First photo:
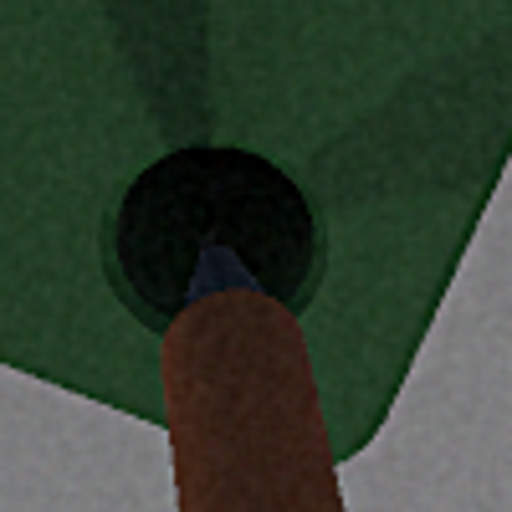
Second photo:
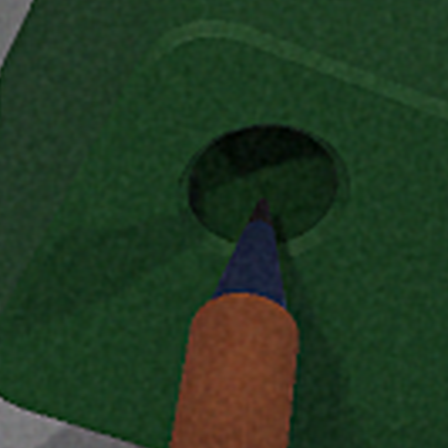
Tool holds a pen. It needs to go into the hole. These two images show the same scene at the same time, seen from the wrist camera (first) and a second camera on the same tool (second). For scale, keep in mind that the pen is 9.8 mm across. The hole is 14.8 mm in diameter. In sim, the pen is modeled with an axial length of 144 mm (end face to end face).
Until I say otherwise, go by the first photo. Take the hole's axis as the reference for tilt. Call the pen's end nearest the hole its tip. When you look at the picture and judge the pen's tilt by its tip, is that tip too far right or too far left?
The tip is too far left.
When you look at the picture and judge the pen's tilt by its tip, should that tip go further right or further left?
The tip should go further right.
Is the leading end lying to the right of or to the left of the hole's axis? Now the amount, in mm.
0 mm
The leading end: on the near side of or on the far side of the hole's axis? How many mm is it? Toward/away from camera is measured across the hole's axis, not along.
Near side, 1 mm
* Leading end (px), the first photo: (212, 236)
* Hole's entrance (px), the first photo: (213, 244)
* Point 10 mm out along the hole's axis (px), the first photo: (201, 302)
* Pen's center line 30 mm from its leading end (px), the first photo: (246, 426)
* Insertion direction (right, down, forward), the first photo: [0.01, -0.27, 0.96]
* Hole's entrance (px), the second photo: (263, 194)
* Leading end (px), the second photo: (263, 201)
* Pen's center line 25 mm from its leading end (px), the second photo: (239, 371)
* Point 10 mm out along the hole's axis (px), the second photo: (271, 259)
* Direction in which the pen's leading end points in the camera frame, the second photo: [0.17, -0.66, 0.73]
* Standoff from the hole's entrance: 0 mm
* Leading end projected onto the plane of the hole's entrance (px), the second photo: (263, 200)
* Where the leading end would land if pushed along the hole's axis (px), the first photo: (212, 234)
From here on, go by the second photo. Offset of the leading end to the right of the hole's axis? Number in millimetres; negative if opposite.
0
